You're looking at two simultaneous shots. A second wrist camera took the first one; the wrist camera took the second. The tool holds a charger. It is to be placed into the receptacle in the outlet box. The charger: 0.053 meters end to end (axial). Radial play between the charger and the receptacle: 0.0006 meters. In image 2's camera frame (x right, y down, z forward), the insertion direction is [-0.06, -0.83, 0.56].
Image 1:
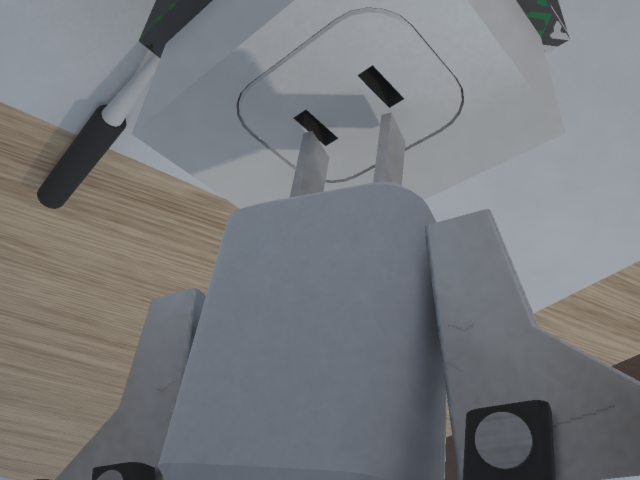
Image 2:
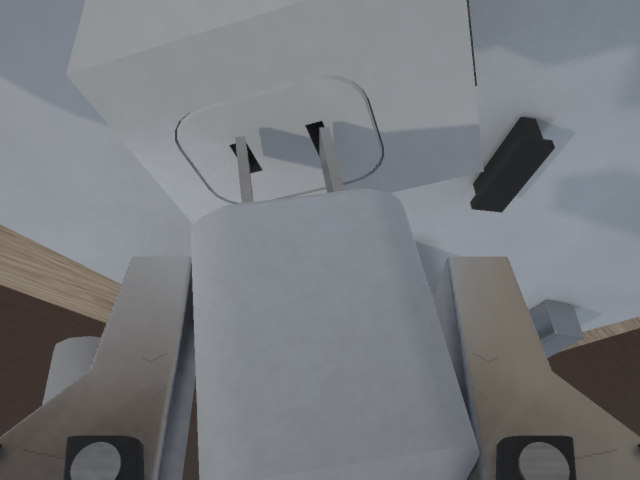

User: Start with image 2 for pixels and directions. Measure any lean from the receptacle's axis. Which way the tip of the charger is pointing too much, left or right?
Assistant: It points too much to the left.
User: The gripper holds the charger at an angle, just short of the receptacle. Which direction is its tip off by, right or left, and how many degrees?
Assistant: Left, 5.3 degrees
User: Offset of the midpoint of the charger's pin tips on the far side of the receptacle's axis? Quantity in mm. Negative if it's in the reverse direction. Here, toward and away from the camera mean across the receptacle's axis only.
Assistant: -3.4
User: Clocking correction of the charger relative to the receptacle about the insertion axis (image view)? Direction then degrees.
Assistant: CCW 16.8 deg
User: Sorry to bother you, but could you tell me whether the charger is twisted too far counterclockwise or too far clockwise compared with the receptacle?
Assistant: Clockwise
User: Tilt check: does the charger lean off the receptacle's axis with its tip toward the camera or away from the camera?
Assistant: away
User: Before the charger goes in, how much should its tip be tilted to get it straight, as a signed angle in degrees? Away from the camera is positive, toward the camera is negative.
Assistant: -1.7°
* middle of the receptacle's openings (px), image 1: [347, 108]
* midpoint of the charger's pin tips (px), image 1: [354, 135]
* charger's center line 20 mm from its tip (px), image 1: [337, 245]
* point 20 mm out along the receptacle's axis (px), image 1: [340, 211]
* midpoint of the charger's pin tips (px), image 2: [283, 145]
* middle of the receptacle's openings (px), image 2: [282, 148]
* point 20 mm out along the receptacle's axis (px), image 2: [286, 252]
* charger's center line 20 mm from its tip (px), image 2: [300, 250]
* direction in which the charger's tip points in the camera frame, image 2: [-0.15, -0.80, 0.57]
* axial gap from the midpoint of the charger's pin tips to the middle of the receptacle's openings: 2.4 mm
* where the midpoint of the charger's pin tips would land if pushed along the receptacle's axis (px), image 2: [282, 133]
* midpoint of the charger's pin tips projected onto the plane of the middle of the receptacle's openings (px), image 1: [354, 124]
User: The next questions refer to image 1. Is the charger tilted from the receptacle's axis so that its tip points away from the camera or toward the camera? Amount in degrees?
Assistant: 3.7° toward
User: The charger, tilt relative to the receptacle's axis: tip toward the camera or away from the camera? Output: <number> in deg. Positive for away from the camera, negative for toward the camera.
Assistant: -3.7
